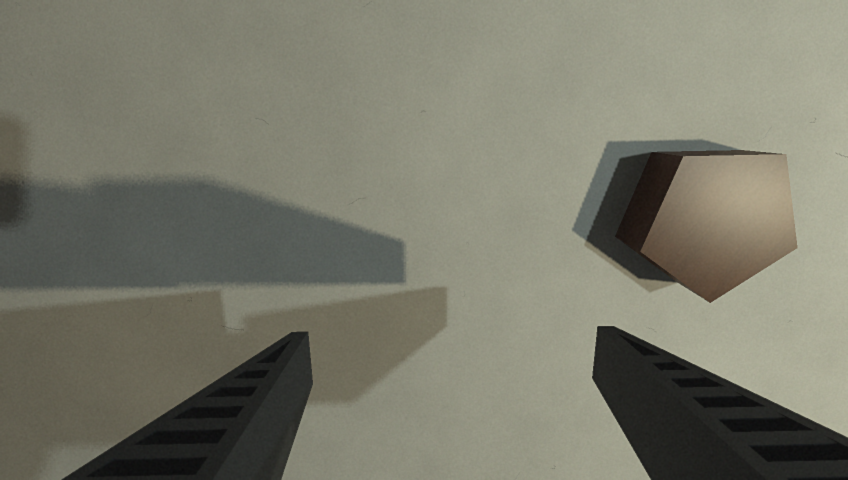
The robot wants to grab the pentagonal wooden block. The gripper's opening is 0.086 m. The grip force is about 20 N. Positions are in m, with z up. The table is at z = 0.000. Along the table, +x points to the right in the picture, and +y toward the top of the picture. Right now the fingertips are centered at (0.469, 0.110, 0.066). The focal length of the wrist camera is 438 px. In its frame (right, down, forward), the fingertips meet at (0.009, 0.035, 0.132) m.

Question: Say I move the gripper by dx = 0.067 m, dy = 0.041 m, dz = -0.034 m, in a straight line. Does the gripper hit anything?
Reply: No

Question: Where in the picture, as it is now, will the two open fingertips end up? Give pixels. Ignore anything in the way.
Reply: (514, 202) and (755, 199)

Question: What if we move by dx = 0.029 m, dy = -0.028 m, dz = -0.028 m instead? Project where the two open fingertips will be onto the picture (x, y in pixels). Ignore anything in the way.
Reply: (409, 383) and (633, 378)

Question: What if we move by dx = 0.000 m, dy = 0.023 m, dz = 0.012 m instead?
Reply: (294, 303) and (621, 297)

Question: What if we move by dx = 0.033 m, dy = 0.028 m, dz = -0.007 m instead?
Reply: (420, 262) and (704, 257)

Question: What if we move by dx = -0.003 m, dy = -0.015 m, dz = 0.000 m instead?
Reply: (305, 401) and (581, 396)

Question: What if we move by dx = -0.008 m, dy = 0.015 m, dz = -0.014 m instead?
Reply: (292, 293) and (558, 288)

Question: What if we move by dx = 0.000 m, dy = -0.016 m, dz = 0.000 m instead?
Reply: (314, 404) and (589, 399)

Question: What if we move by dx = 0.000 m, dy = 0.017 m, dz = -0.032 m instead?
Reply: (327, 269) and (565, 265)
